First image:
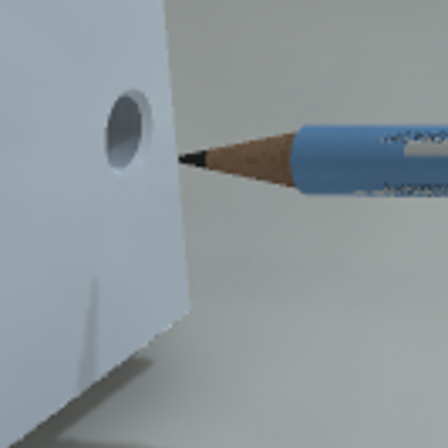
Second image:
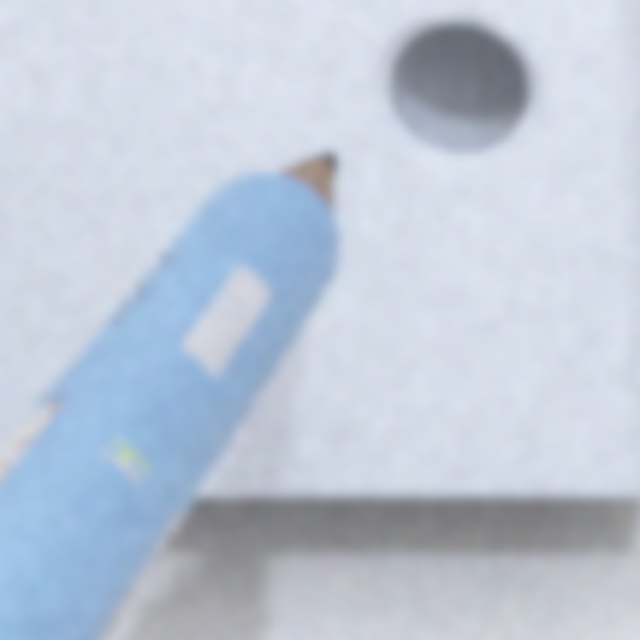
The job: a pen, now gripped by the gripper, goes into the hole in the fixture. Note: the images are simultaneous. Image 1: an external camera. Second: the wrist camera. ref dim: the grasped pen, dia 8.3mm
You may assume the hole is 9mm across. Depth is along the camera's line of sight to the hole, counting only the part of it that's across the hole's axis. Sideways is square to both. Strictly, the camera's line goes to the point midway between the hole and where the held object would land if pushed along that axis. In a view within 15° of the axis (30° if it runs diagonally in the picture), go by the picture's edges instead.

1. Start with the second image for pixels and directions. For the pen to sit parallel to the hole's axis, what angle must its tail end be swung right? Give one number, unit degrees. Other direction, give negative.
3
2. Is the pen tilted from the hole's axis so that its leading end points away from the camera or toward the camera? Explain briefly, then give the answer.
Leading end at (329, 156)
50 mm back along its center line: (107, 464)
If it were straight, that would be at (116, 582)
The difference has a component of 101.0 px toward the camera
At about 19.91 px/mm, that's 101.0 / 19.91 = 5.1 mm
Its tail end leans asin(5.1 / 50) = 6° that way, so its leading end points away from the camera
Final answer: away
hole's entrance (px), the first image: (129, 133)
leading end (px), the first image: (179, 159)
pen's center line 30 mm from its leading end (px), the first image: (403, 160)
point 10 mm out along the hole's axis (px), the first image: (201, 142)
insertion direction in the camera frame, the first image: [-0.88, -0.12, 0.45]
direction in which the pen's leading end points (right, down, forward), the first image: [-0.87, -0.01, 0.49]
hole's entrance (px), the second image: (456, 94)
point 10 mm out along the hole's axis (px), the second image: (431, 155)
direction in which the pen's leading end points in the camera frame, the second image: [0.00, -0.16, 0.99]
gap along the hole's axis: 10.5 mm
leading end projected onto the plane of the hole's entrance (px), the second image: (361, 93)
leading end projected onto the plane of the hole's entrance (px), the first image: (103, 149)
